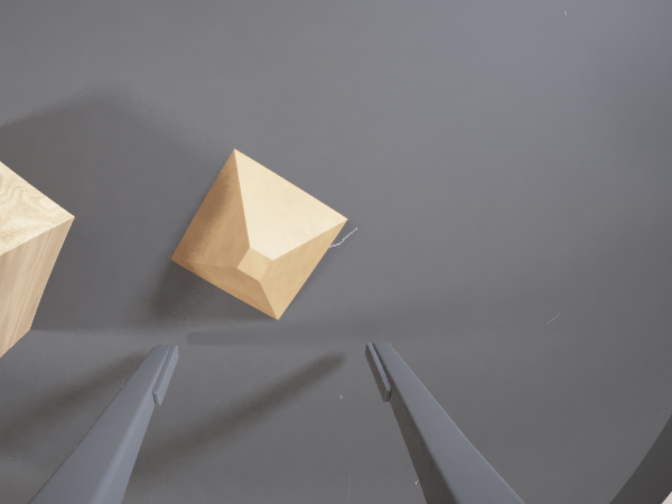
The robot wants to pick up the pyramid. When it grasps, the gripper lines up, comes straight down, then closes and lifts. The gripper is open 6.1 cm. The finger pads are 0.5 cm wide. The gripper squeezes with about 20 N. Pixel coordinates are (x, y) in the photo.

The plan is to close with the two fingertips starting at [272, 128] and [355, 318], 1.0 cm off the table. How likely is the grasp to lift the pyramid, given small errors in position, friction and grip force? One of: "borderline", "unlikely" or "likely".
unlikely
